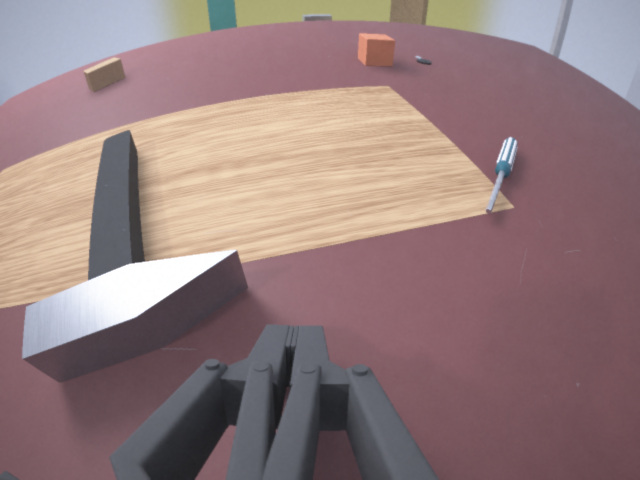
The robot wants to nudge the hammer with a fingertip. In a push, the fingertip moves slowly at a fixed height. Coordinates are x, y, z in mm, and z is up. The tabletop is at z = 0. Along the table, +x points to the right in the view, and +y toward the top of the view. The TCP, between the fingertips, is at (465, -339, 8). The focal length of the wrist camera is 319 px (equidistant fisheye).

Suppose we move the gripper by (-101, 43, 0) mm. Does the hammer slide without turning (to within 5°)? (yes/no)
no

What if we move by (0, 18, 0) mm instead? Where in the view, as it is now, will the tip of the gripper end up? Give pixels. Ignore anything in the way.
(296, 307)

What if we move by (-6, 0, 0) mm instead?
(280, 345)
